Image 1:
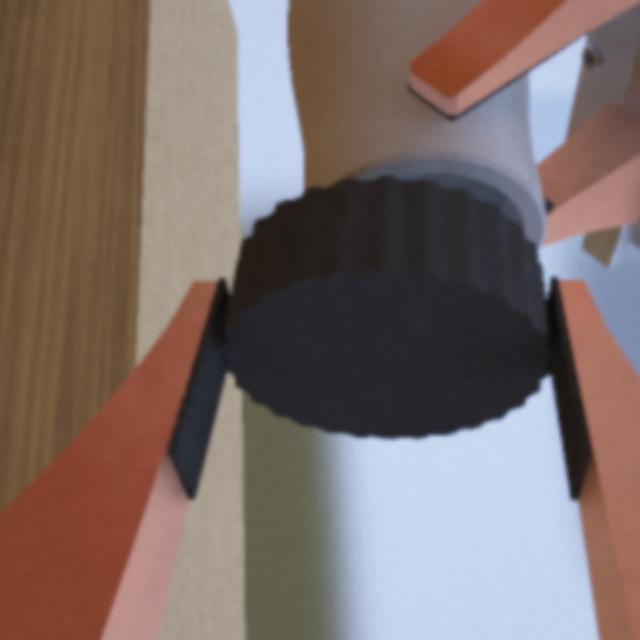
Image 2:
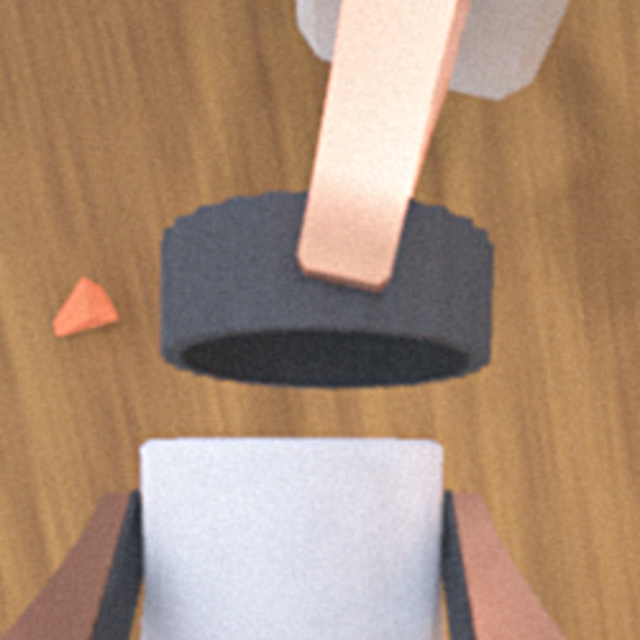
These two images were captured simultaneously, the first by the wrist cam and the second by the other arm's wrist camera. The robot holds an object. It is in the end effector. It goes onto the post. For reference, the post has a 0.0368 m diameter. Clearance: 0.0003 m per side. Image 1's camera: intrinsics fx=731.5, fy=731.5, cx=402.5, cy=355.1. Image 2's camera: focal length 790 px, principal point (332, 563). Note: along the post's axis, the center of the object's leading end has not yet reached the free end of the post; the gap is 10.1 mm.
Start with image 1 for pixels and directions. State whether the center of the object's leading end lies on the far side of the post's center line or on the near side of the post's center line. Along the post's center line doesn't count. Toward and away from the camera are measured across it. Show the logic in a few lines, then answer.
Image 1: leading end at (389, 286), post at (425, 245)
Image 2: leading end at (325, 364), post at (293, 442)
Let g be the gap along the axis, d the offset away from image 1's camera, and s the offset to the right in image 1
s ≈ -5.6 mm
In image 1 it looks 5.1 mm out along the axis: 0.78 g + 0.63 d + 0.02 s = 5.1
In image 2 it looks 4.3 mm across the axis (right is positive): -1.0 d - 0.03 s = 4.3
Solving: g = 10.0 mm, d = -4.1 mm
So: Near side

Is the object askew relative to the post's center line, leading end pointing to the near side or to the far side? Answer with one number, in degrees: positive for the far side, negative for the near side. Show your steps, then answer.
Leading end at (389, 286)
10 mm back along its center line: (387, 347)
If it were straight, that would be at (393, 347)
The difference has a component of 0.6 px to the near side
At about 3.96 px/mm, that's 0.6 / 3.96 = 0.2 mm
Its rear end leans asin(0.2 / 10) = 1° that way, so its leading end points to the far side
So: +1

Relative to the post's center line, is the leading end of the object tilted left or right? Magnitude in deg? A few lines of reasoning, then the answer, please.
Leading end at (389, 286)
10 mm back along its center line: (387, 347)
If it were straight, that would be at (393, 347)
The difference has a component of 5.3 px left
At about 7.56 px/mm, that's 5.3 / 7.56 = 0.7 mm
Its rear end leans asin(0.7 / 10) = 4° that way, so its leading end points right
So: 4 deg right

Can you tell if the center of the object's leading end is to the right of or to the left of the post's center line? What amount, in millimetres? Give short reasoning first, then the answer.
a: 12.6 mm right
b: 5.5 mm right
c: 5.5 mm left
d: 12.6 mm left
Leading end at (389, 286), post at (425, 245)
Gap along the axis ≈ 10.1 mm
Pushed straight on, it lands at (386, 230)
Its miss has a component of 37.3 px left
Scale that way ≈ 6.73 px/mm
Offset = 37.3 / 6.73 = 5.5 mm
So: c
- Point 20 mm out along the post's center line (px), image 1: (435, 359)
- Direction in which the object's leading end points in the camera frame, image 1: [0.02, -0.85, 0.52]
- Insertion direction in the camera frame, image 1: [-0.05, -0.86, 0.51]
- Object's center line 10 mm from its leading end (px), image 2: (326, 285)
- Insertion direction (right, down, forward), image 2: [0.00, 0.99, 0.13]
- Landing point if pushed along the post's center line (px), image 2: (326, 443)

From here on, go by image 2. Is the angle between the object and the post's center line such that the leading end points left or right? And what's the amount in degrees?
1 deg left
